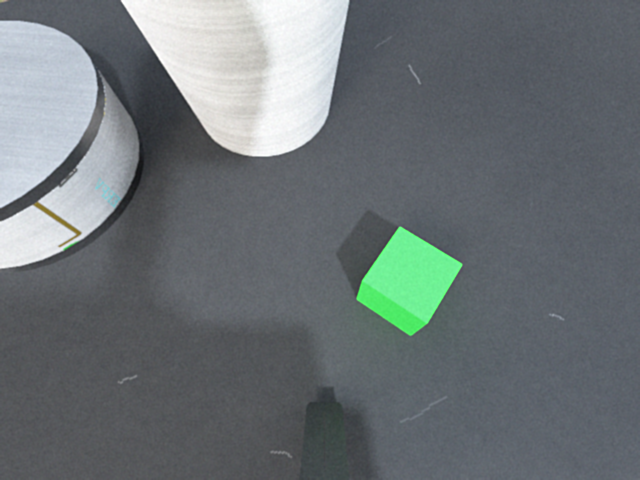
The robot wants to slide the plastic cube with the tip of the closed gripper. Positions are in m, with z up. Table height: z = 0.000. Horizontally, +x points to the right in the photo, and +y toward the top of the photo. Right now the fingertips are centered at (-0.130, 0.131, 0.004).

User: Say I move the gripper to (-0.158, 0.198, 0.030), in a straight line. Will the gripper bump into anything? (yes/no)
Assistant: no
